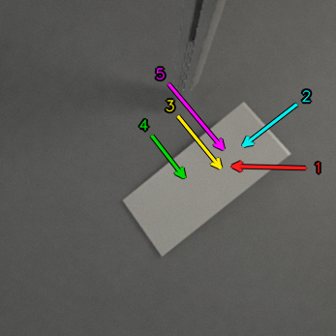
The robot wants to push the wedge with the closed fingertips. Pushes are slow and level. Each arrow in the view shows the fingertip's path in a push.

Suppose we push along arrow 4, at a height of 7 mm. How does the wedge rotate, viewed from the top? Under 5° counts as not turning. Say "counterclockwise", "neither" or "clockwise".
counterclockwise
